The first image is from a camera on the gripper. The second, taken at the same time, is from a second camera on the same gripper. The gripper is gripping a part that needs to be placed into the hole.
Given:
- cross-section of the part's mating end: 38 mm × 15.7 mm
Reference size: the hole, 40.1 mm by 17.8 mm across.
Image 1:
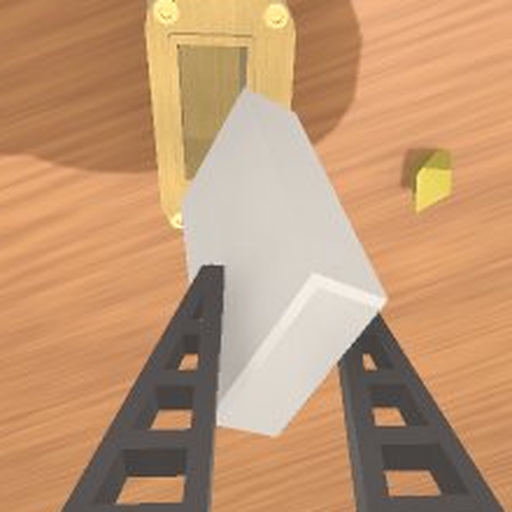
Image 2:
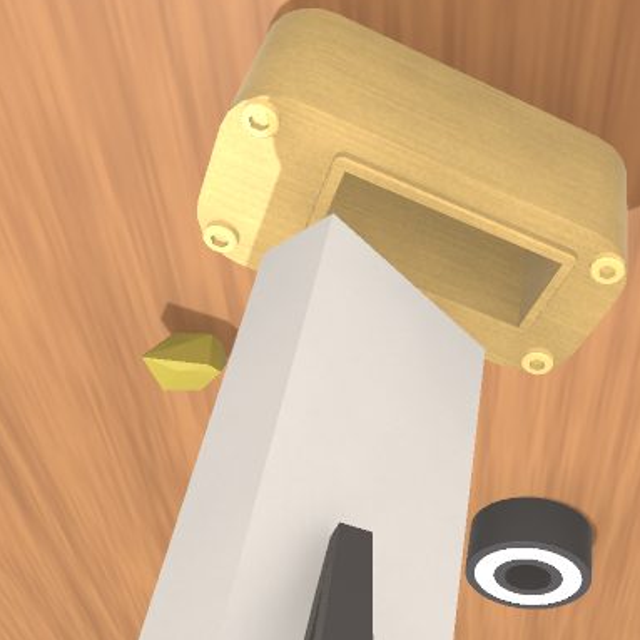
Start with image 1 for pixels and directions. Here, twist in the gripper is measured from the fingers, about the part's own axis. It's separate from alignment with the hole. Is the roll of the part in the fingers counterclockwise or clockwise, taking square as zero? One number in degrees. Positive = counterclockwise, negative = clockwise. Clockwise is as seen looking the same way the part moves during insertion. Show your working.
Across its tip, its midline runs from (214, 147) to (256, 166)
Square in the fingers, that would run from (212, 157) to (259, 156)
So it's rolled about 28° clockwise
=> -28
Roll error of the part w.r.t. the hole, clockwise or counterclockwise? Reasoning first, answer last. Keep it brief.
Across its tip, its midline runs from (214, 147) to (256, 166)
Matched to the hole, that would run from (212, 157) to (259, 156)
So it's rolled about 28° clockwise
=> Clockwise
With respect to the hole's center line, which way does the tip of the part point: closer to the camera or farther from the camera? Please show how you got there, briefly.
If it were straight, the part would be seen about 30° from end-on
It's seen about 28° from end-on
Its rear end leans 30 - 28 = 2° closer to the camera, so its tip points farther from the camera
=> Farther
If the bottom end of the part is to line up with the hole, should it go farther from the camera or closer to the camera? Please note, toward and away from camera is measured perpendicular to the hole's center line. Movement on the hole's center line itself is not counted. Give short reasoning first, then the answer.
Image 1: tip at (235, 157), hole at (214, 117)
Image 2: tip at (380, 297), hole at (437, 254)
Let g be the gap along the axis, d the offset away from image 1's camera, and s the offset to the right in image 1
s ≈ 4.7 mm
In image 1 it looks 10.7 mm out along the axis: 0.44 g + 0.9 d - 0.03 s = 10.7
In image 2 it looks 9.0 mm out along the axis: 0.66 g - 0.11 d + 0.75 s = 9.0
Solving: g = 9.5 mm, d = 7.4 mm
=> Closer
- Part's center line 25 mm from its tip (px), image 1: (249, 204)
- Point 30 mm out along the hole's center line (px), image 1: (219, 174)
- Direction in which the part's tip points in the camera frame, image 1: [-0.24, -0.62, 0.75]
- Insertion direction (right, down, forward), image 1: [-0.18, -0.65, 0.74]
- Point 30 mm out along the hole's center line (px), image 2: (412, 381)
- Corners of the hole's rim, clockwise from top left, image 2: (344, 171), (562, 264), (518, 327), (312, 245)
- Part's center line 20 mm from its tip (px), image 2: (361, 391)
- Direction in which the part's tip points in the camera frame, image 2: [0.06, -0.78, 0.62]
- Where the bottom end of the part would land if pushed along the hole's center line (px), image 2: (390, 260)
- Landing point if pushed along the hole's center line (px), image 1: (233, 140)
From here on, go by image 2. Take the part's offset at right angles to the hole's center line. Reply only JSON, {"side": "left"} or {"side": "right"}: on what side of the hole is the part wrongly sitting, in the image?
{"side": "left"}
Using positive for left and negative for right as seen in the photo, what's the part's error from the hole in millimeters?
+7.8 mm
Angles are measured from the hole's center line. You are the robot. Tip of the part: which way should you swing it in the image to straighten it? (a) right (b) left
a
